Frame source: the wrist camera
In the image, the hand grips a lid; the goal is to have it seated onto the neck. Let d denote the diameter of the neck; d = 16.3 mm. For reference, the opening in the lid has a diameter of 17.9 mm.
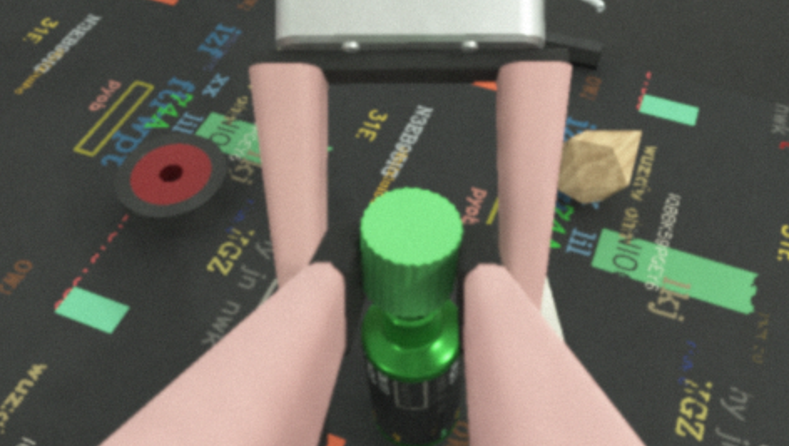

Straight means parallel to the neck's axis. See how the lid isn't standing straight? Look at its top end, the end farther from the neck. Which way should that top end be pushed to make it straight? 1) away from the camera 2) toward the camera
2
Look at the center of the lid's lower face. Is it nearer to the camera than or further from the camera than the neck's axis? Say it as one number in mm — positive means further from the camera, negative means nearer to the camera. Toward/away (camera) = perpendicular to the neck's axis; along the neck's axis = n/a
-11.6
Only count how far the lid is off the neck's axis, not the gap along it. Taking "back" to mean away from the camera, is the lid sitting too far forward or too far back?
too far forward
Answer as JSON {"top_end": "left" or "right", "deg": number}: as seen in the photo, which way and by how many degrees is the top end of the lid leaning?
{"top_end": "right", "deg": 4}
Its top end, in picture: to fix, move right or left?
left
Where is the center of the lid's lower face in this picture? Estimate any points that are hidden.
(408, 278)
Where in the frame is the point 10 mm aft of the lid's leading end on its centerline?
(410, 252)
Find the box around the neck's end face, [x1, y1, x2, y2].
[381, 275, 440, 325]
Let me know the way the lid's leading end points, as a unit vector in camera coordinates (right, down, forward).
[-0.07, 0.67, 0.74]
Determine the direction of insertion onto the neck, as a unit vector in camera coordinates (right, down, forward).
[0.00, 0.62, 0.79]
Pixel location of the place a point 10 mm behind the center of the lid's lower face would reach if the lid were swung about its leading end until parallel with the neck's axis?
(407, 255)
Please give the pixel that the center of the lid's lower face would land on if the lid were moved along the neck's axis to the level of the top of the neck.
(411, 337)
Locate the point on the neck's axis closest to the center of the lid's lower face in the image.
(407, 238)
